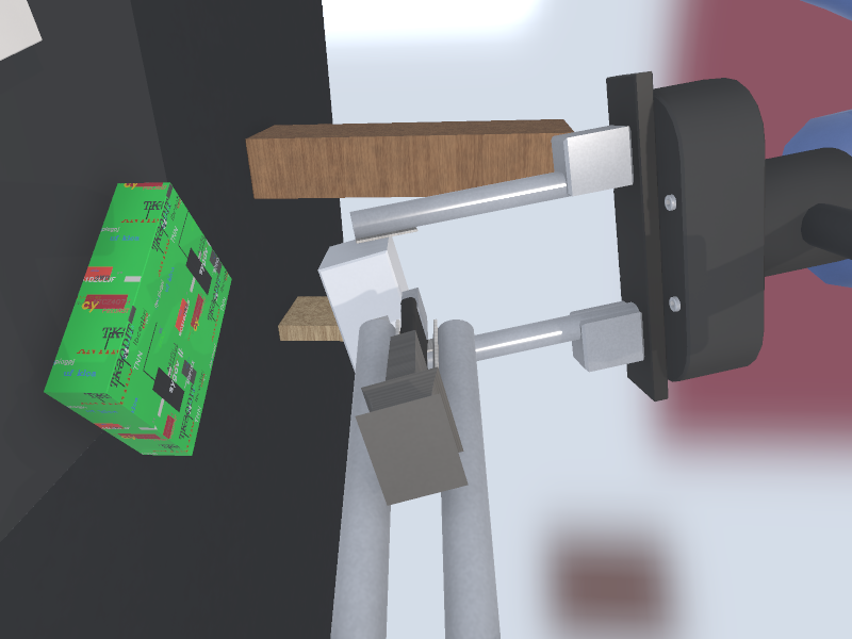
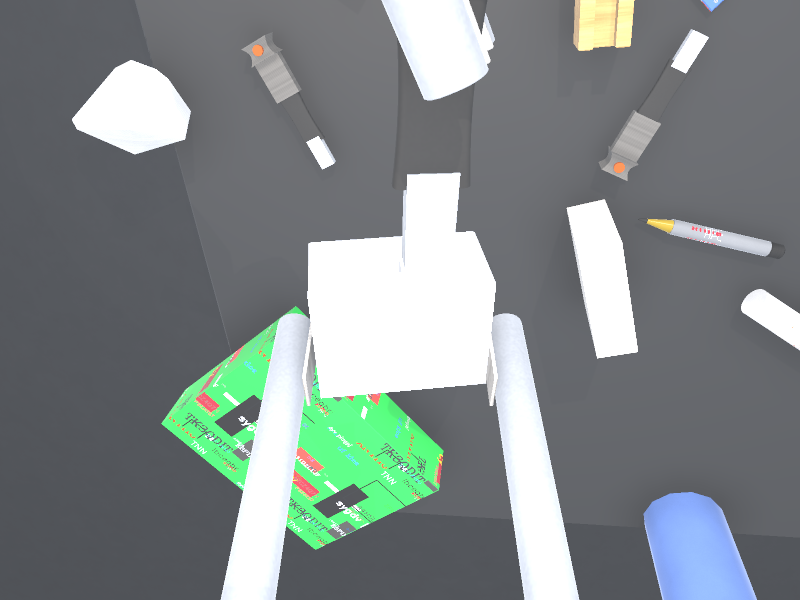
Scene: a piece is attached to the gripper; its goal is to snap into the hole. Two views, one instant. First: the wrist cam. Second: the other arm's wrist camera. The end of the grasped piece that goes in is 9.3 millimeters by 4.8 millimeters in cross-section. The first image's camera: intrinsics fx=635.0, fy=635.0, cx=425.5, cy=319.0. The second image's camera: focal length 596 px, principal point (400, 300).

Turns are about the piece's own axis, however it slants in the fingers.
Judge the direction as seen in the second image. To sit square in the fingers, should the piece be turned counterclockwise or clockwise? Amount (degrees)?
clockwise, 16.5°

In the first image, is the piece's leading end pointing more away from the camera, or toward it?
away

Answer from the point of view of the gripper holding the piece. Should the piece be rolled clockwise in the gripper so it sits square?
yes
